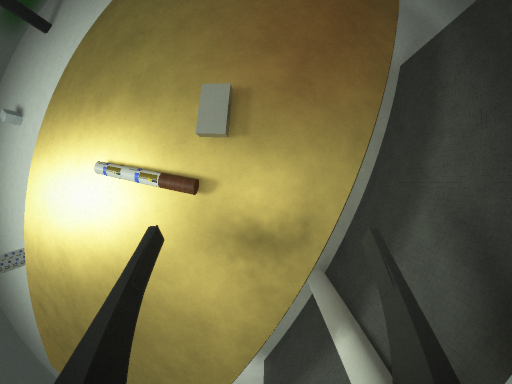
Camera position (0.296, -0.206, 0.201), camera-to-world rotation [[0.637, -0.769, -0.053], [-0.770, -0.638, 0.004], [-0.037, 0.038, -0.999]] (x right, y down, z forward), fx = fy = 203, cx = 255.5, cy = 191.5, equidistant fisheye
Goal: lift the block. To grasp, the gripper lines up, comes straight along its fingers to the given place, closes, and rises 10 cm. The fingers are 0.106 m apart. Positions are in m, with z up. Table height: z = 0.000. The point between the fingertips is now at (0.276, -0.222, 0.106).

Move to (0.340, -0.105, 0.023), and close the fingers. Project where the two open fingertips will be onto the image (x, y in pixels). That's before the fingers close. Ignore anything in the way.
(163, 89) and (265, 81)

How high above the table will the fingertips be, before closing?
0.023 m

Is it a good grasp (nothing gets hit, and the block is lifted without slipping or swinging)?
No.

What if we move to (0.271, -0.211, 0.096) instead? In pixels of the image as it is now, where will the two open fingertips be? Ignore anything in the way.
(152, 221) and (338, 225)

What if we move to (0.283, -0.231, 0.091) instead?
(190, 228) and (368, 228)
